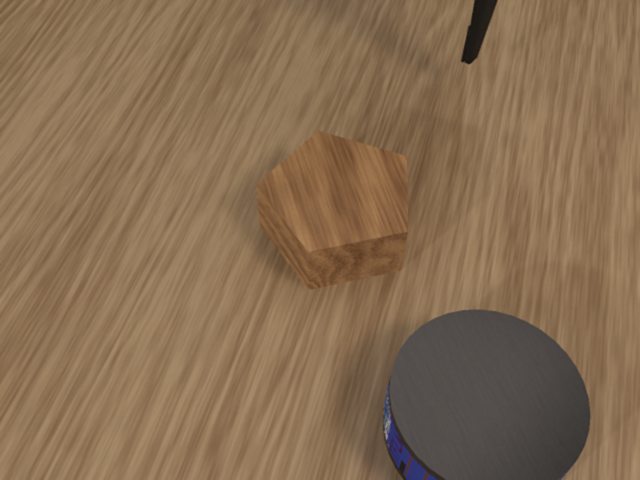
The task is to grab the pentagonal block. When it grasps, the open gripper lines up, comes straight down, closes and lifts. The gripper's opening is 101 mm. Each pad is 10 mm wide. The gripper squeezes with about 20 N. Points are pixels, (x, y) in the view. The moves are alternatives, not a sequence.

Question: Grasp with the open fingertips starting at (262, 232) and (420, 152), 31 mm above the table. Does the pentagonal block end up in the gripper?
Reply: Yes

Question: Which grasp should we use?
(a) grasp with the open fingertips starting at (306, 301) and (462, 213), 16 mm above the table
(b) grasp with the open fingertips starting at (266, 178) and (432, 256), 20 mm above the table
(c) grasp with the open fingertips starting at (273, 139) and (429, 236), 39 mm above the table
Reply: (b)

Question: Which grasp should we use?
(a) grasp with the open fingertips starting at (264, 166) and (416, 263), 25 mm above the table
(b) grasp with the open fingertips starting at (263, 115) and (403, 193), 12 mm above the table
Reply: (a)

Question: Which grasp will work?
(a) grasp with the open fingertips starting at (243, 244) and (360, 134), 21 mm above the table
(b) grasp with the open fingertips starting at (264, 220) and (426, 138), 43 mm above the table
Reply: (a)

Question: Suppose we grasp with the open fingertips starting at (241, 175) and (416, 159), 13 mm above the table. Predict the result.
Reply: It slips out as the fingers close.

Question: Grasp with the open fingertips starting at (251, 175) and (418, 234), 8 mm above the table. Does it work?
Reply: Yes

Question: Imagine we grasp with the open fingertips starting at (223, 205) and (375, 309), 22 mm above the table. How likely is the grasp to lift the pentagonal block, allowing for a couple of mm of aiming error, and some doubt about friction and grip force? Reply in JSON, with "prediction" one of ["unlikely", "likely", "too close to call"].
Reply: {"prediction": "unlikely"}

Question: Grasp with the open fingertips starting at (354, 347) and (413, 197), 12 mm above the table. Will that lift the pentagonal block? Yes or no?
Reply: No
